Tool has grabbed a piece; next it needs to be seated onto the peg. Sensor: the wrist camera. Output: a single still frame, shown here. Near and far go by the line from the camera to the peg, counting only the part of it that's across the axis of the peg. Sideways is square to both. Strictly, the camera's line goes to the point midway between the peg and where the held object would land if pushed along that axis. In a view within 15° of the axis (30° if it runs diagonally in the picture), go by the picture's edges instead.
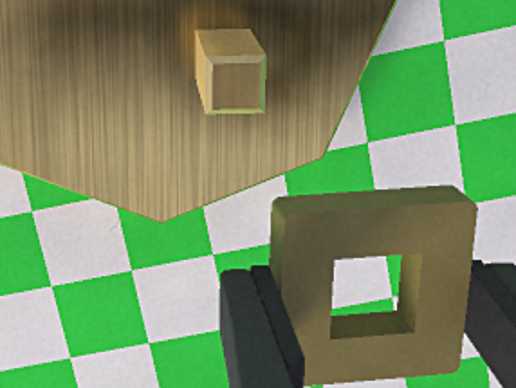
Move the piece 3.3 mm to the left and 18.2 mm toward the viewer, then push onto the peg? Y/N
No. Swing the piece's rear end 6° to the left and 6° toward the viewer, pivoting on its leading end. Then make that move, and slide it straight on.
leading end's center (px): (358,275)
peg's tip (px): (236,86)
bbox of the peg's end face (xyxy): [212, 62, 260, 109]
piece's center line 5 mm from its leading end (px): (375,296)
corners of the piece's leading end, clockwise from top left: (270,196), (457,183), (439,349), (264,364)
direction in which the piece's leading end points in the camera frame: [-0.11, -0.33, 0.94]
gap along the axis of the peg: 29.8 mm
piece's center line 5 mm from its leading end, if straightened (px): (368,295)
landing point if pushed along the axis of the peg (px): (312,187)
